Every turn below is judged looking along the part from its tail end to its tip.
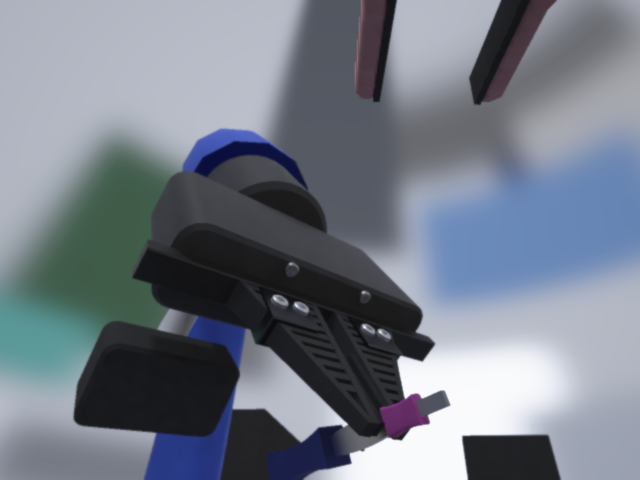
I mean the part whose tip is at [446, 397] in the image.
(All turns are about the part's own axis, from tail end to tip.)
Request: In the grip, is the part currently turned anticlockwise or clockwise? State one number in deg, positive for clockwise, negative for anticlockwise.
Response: +11
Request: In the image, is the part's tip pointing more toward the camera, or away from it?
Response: toward
